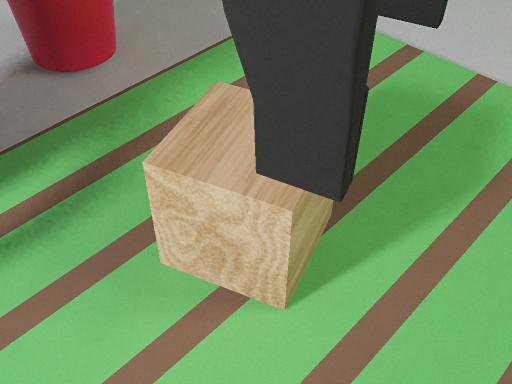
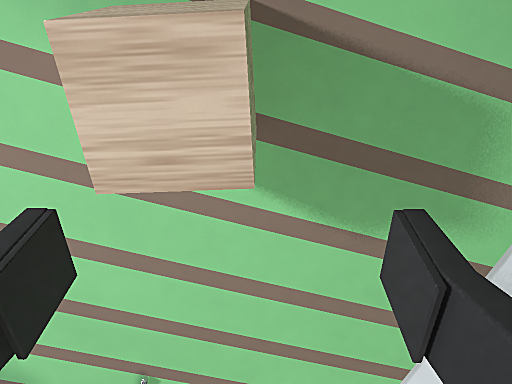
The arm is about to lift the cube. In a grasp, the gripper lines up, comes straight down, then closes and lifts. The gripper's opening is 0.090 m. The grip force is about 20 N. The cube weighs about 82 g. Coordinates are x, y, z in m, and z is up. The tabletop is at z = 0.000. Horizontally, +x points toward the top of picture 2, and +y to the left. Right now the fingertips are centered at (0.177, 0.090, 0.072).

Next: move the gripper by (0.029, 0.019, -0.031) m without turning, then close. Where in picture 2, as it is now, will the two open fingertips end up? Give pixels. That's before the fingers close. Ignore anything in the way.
(28, 110) and (312, 109)

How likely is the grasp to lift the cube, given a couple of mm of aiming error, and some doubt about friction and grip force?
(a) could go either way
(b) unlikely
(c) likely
c
